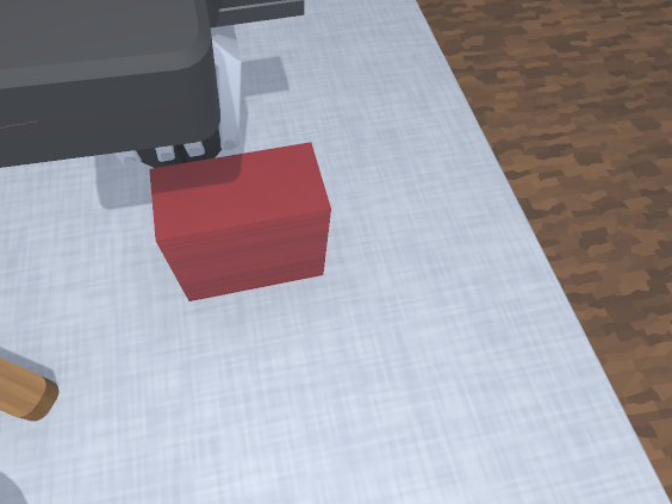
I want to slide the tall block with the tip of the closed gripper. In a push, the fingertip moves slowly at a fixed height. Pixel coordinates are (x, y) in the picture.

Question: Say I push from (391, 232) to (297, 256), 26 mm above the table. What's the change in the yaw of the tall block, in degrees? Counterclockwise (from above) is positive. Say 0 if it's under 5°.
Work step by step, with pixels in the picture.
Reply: In the picture, it goes mostly left.
The center of mass is at (245, 227). Projected to the push's height, it's at (246, 232).
The push's line passes below the center of mass.
Pushing left, below the center of mass, turns it clockwise.
Answer: -12
